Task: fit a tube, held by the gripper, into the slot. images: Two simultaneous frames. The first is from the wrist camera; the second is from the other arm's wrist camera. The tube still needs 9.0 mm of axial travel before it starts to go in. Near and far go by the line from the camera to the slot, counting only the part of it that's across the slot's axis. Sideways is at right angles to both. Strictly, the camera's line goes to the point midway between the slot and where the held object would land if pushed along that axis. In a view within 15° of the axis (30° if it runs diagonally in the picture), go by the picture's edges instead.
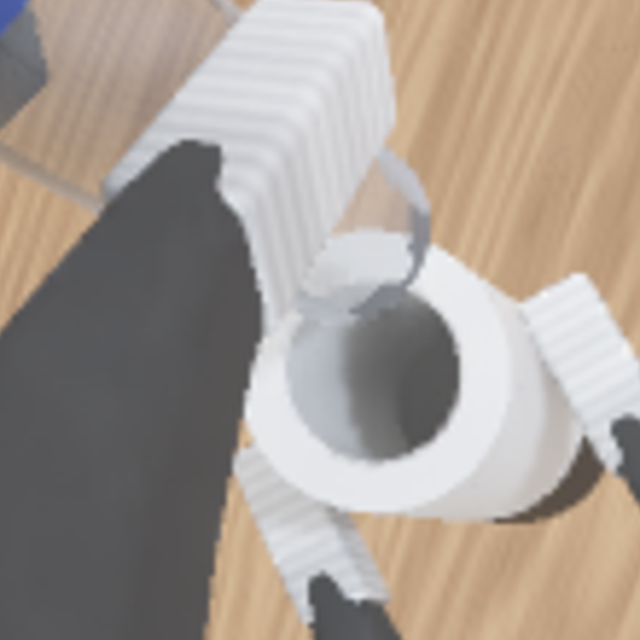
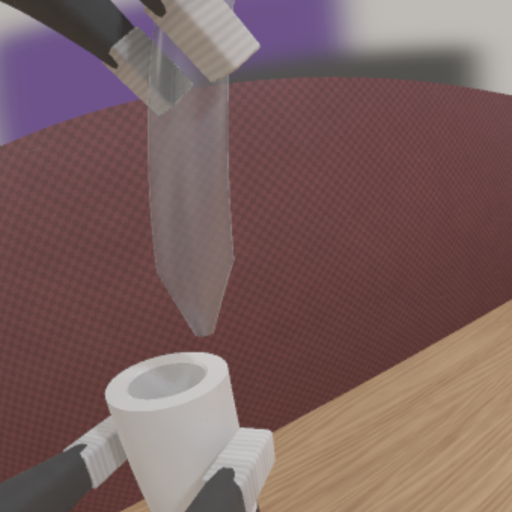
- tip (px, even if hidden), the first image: (391, 262)
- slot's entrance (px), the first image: (369, 370)
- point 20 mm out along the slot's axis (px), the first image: (305, 345)
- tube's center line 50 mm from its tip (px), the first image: (199, 133)
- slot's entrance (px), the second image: (165, 377)
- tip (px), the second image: (204, 333)
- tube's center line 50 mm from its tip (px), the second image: (187, 125)
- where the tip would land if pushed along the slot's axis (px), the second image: (210, 366)
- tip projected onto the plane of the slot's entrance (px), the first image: (415, 277)
